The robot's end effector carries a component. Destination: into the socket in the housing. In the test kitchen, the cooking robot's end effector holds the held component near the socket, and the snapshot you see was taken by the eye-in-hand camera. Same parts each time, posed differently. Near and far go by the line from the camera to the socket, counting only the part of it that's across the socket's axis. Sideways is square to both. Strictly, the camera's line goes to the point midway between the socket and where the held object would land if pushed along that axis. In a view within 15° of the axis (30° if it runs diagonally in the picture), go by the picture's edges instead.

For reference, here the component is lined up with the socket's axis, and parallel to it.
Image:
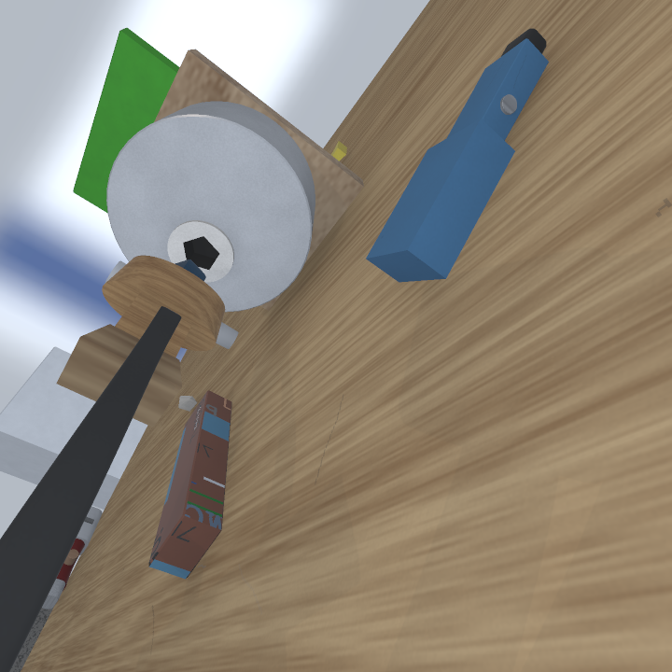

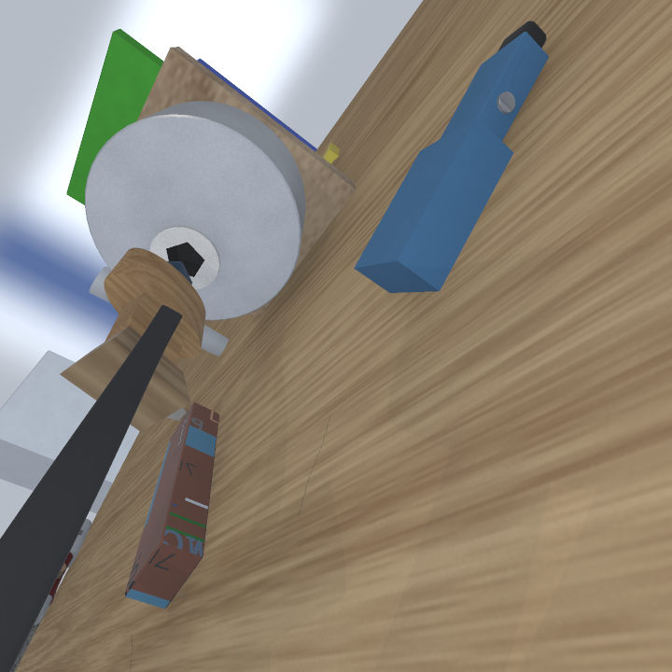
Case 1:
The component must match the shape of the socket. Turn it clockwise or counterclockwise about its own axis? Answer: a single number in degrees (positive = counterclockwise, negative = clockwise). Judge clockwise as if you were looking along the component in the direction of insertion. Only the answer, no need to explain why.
21.5

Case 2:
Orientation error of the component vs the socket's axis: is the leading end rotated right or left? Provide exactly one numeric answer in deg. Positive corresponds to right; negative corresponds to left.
-5.7

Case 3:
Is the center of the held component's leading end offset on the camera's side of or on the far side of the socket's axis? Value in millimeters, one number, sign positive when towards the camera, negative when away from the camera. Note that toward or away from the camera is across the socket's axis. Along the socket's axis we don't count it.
-2.1
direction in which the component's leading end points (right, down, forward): [-0.11, -0.58, 0.81]

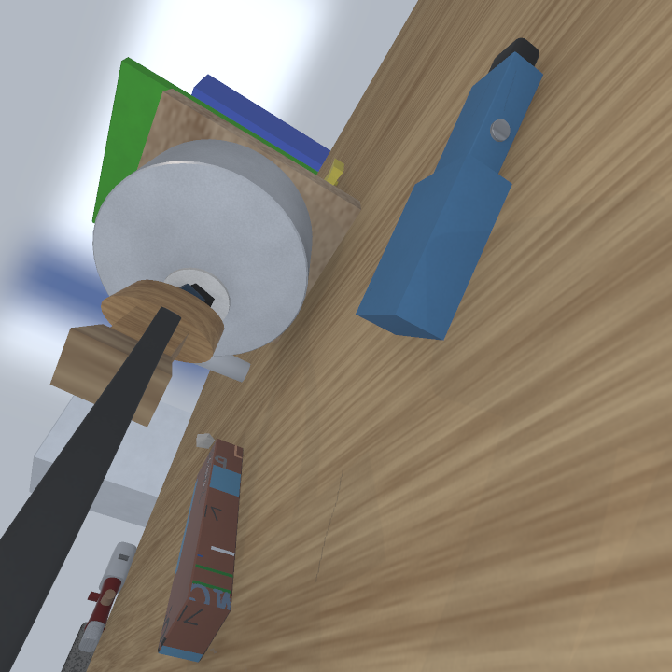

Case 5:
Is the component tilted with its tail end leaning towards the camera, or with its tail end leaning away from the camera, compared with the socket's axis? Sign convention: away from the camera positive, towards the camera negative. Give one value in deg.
-9.0

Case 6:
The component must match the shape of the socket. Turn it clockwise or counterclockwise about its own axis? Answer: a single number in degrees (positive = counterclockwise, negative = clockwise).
-0.8

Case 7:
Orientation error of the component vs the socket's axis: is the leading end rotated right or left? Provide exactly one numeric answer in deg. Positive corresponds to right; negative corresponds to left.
6.0
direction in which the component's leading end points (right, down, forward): [0.00, -0.40, 0.92]

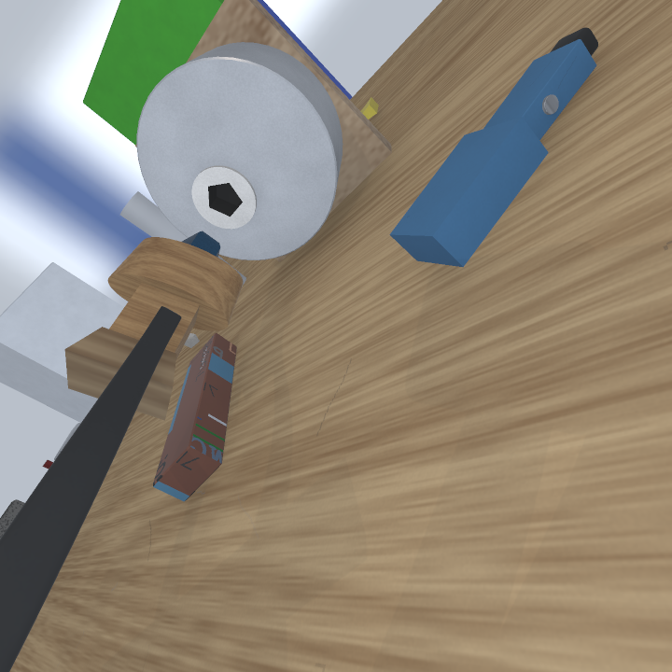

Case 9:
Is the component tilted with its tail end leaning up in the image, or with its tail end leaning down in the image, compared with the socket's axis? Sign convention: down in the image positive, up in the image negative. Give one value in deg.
5.9

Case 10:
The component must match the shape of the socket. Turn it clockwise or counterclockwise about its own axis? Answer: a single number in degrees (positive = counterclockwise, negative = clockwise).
-20.0

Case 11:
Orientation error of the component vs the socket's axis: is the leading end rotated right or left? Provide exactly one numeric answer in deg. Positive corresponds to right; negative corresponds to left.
4.1

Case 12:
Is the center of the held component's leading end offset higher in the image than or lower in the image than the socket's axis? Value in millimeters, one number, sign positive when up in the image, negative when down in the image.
-2.6
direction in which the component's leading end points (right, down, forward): [0.14, -0.71, 0.69]

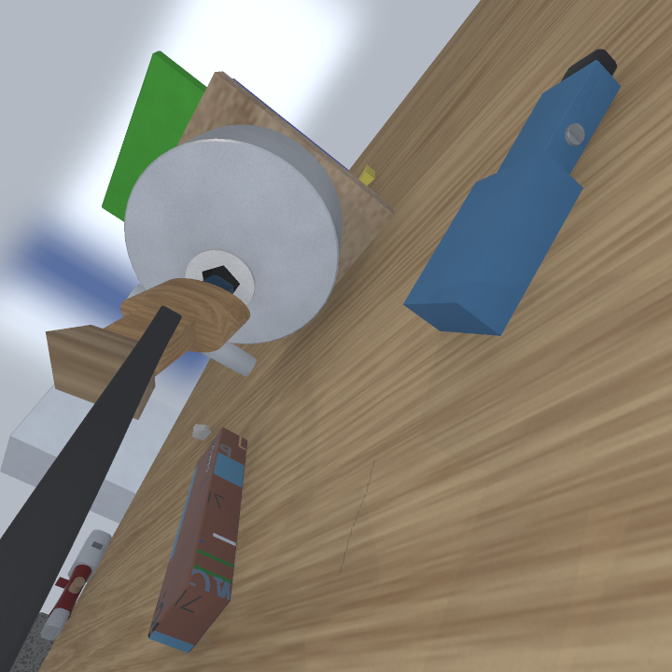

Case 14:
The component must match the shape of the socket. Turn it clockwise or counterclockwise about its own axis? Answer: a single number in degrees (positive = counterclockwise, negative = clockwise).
-27.4

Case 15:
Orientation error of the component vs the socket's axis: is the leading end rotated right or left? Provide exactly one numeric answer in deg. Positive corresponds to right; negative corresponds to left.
14.8

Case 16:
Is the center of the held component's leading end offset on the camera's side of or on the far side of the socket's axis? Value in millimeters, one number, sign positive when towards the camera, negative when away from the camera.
-0.5
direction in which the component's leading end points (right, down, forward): [0.29, -0.43, 0.85]
